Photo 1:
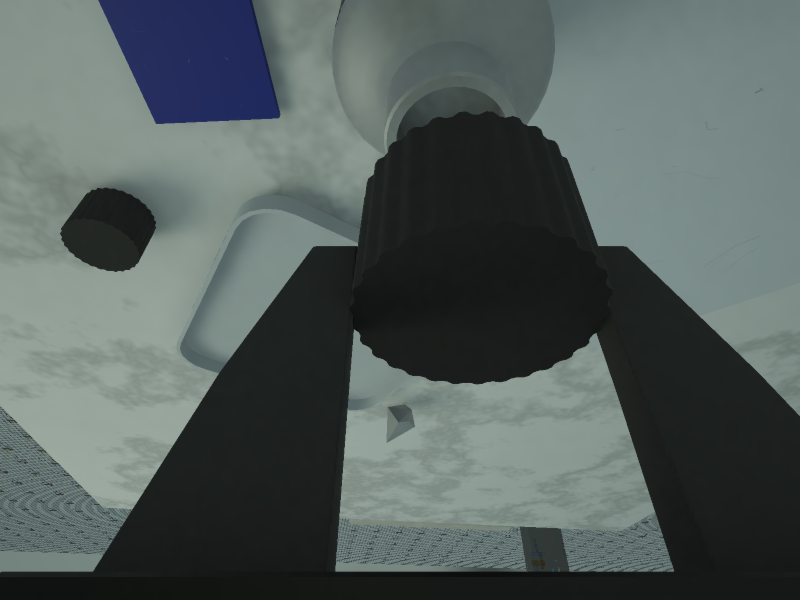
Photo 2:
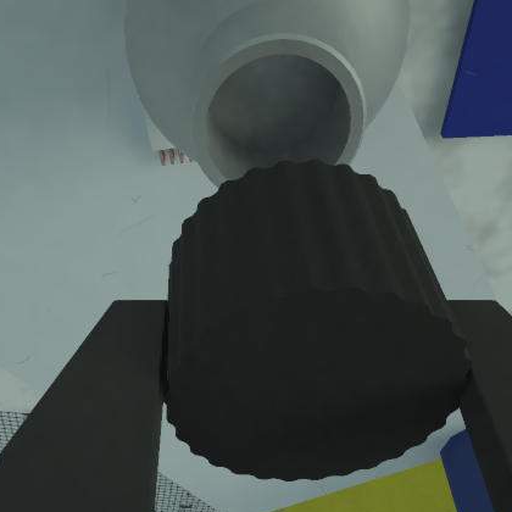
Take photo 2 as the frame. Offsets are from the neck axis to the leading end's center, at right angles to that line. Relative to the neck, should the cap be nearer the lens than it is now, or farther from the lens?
Nearer
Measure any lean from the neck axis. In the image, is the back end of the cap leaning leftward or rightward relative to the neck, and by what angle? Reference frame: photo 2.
Rightward, 2.0°
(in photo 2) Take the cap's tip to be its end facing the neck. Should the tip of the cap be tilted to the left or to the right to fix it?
The tip should be tilted to the right.
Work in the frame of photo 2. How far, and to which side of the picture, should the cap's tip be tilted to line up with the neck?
2.0° to the right
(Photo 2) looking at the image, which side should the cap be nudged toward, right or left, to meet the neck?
right
